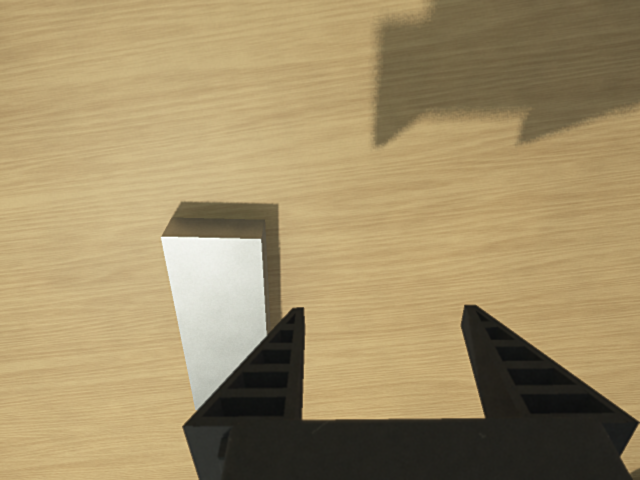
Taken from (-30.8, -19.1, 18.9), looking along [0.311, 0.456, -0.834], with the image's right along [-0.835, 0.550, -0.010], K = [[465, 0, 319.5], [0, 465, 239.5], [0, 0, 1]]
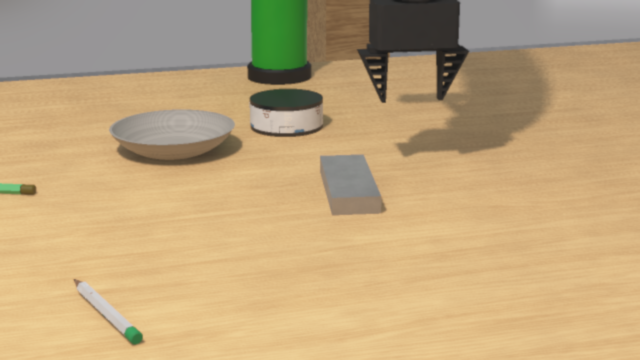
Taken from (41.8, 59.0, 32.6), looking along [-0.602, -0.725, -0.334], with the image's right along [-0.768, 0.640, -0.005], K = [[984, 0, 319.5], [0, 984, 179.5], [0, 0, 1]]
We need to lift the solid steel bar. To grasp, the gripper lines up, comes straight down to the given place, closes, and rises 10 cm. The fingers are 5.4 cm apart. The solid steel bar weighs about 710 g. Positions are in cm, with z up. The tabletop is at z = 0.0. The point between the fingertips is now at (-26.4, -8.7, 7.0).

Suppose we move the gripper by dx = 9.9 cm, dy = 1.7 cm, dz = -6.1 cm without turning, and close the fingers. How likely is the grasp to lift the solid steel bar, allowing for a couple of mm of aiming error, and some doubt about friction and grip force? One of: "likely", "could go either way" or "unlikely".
likely

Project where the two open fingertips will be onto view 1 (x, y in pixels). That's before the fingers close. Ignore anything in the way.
(175, 333) and (275, 331)

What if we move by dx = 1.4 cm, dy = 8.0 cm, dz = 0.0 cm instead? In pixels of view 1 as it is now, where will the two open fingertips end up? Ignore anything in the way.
(382, 445) and (508, 444)

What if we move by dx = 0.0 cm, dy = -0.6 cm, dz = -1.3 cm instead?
(296, 281) and (446, 279)

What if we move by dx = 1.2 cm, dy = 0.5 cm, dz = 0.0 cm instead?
(285, 338) and (437, 336)

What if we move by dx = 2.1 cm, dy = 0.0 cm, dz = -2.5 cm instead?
(263, 296) and (397, 294)

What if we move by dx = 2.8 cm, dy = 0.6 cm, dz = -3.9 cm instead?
(262, 289) and (385, 287)

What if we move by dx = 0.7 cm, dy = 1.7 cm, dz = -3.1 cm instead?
(315, 298) and (444, 296)

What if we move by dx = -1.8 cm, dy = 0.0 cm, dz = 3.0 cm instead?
(354, 365) and (549, 362)
